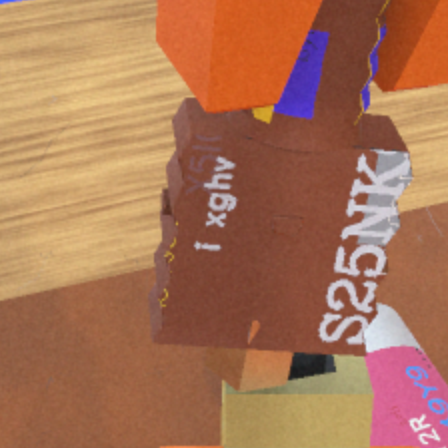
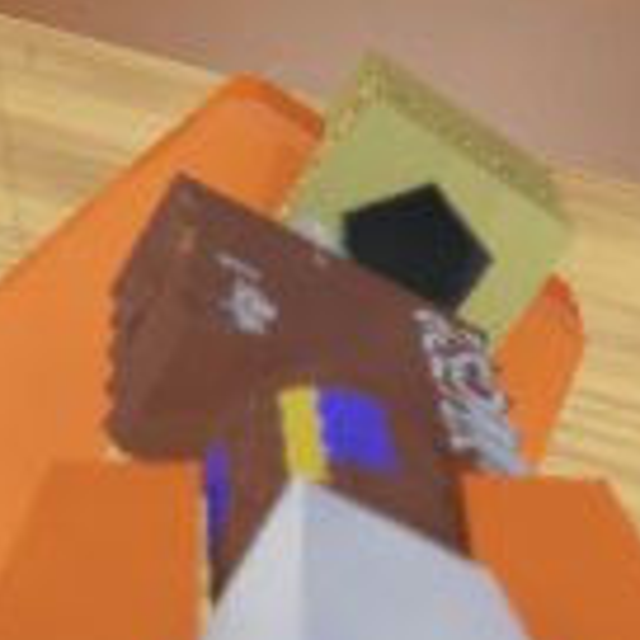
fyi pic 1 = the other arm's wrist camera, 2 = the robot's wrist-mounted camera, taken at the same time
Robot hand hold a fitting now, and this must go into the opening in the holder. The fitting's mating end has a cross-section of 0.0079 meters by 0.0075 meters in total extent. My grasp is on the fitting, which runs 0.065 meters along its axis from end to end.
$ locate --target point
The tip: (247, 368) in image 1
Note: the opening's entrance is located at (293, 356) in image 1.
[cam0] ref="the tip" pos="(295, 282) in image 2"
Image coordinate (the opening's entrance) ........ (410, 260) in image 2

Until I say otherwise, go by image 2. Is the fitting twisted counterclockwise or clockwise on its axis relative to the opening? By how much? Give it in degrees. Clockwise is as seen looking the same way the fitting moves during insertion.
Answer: 5.1° counterclockwise
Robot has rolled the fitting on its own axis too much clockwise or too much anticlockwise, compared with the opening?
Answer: anticlockwise
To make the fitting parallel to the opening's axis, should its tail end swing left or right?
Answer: Left
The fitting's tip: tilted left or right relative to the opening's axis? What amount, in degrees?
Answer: 4.0° left
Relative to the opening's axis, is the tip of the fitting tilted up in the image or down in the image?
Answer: Up
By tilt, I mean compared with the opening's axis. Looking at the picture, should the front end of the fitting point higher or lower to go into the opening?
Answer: lower
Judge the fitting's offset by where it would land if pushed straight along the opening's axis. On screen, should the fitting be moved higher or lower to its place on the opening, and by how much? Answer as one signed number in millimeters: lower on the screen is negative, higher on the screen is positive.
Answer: +1 mm
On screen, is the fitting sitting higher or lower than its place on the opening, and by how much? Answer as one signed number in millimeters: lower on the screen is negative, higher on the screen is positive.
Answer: -1 mm
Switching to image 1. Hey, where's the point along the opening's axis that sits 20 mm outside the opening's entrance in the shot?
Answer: (301, 168)
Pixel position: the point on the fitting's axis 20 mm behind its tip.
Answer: (283, 181)
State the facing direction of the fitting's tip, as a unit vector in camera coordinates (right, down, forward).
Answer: [-0.13, 0.87, 0.48]
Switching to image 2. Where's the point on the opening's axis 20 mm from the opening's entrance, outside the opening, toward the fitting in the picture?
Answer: (421, 344)
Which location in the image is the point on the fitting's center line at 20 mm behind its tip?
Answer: (316, 425)
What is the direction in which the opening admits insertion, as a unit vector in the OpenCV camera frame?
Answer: [0.05, -0.08, 1.00]
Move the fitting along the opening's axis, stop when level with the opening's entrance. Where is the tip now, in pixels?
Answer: (295, 276)
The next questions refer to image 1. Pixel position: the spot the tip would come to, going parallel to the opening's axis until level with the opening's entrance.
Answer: (246, 381)
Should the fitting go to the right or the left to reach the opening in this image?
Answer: The right
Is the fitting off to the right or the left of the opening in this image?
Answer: The left
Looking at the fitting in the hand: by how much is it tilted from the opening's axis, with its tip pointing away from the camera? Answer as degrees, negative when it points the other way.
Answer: 3.8
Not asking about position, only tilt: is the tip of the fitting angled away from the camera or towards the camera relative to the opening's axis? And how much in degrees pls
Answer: 3.8° away
